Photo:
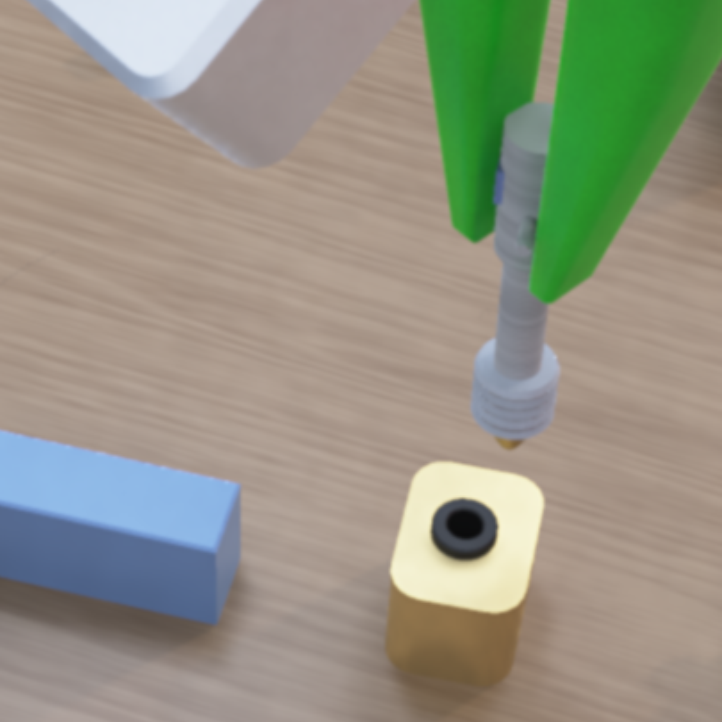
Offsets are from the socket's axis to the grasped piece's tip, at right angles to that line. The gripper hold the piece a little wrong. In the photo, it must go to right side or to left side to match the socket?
Left side

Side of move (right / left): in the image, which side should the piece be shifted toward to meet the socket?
Left

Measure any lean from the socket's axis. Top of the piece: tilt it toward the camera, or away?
Toward

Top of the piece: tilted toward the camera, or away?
Away

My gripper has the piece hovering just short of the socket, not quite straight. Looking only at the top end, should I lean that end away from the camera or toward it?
Toward the camera.
